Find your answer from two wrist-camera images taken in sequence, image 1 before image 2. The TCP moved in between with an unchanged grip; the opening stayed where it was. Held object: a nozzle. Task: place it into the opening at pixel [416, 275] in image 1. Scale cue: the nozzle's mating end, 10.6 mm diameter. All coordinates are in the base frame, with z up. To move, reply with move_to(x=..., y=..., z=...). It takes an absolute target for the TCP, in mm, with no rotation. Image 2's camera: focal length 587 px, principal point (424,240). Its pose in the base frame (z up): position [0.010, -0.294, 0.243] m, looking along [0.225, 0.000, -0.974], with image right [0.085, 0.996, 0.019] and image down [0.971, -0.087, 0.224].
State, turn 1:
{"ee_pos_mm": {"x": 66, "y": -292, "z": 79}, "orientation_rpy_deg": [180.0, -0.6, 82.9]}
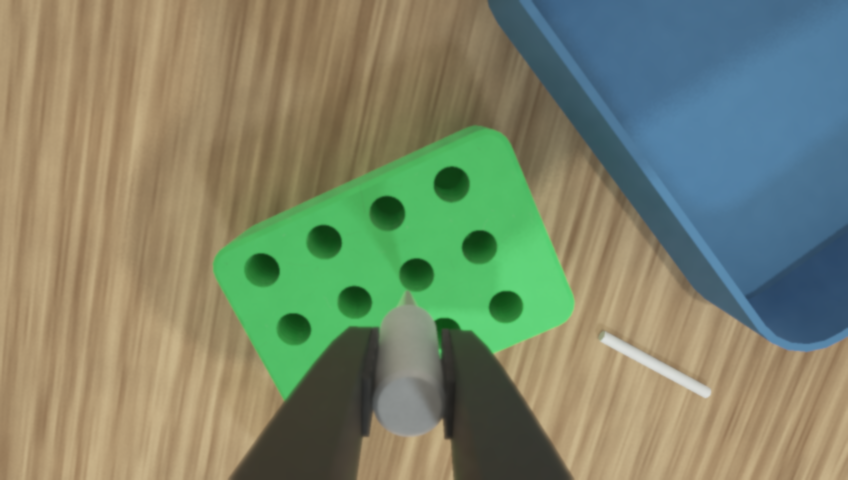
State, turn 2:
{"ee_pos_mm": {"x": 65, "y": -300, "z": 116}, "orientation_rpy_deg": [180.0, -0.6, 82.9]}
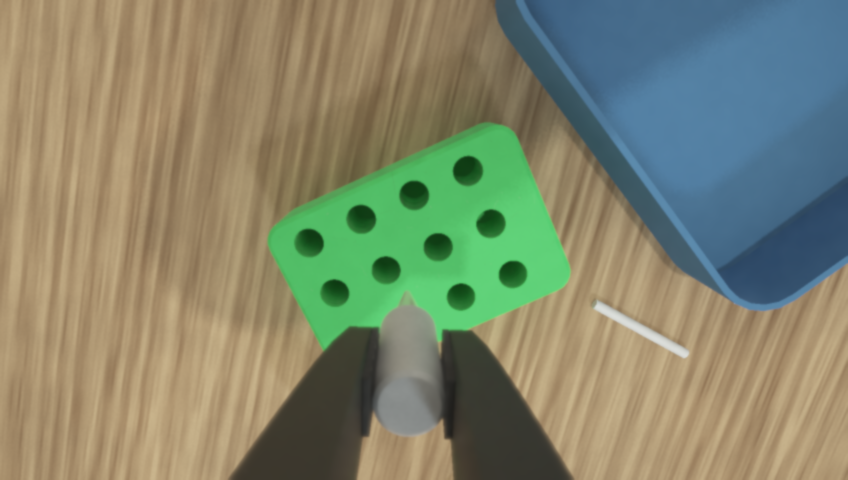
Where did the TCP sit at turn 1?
{"x": 66, "y": -292, "z": 79}
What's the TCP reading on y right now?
-300 mm
